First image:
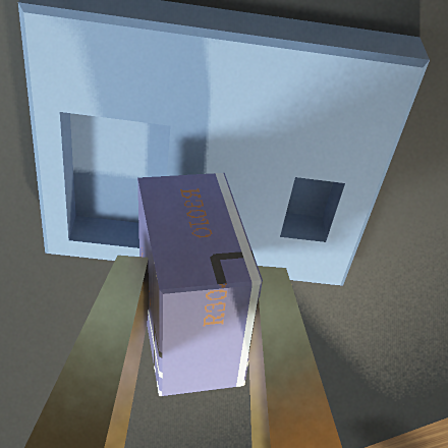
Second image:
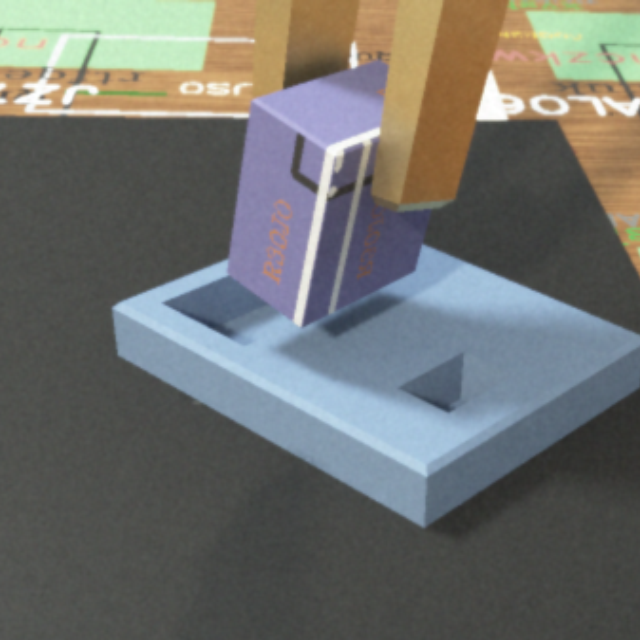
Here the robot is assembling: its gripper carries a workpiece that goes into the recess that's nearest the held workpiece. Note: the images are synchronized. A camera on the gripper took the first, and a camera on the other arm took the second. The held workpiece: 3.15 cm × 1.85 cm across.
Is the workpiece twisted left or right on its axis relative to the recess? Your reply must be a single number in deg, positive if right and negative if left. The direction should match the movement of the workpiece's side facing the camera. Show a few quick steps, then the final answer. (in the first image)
Across its leading end, its midline runs from [141, 234] to [216, 228]
Matched to the recess, that would run from [141, 232] to [216, 229]
So it's rolled about 3° left
So: -3
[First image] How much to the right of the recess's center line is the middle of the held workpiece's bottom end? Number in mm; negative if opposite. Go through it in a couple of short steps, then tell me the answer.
Leading end at [179, 231], recess at [115, 188]
Gap along the axis ≈ 10.3 mm
Pushed straight in, it lands at [182, 203]
Its miss has a component of 68.7 px right
Scale that way ≈ 4.24 px/mm
Offset = 68.7 / 4.24 = 16.2 mm
So: 16.2
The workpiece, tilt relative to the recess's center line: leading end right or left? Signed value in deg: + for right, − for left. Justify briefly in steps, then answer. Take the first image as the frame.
Leading end at [179, 231]
30 mm back along its center line: [203, 328]
If it were straight, that would be at [168, 330]
The difference has a component of 34.0 px right
At about 5.06 px/mm, that's 34.0 / 5.06 = 6.7 mm
Its rear end leans asin(6.7 / 30) = 13° that way, so its leading end points left
So: -13
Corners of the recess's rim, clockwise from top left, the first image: [59, 111], [170, 125], [161, 250], [68, 240]
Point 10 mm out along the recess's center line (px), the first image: [109, 214]
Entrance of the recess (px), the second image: [273, 293]
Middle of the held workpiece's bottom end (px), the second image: [323, 274]
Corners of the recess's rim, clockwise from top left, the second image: [160, 302], [298, 246], [380, 283], [244, 346]
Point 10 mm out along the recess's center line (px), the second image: [271, 245]
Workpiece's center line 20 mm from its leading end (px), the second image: [343, 178]
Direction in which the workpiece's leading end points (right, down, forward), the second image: [-0.23, 0.67, 0.71]
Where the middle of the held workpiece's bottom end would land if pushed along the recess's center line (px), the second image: [323, 325]
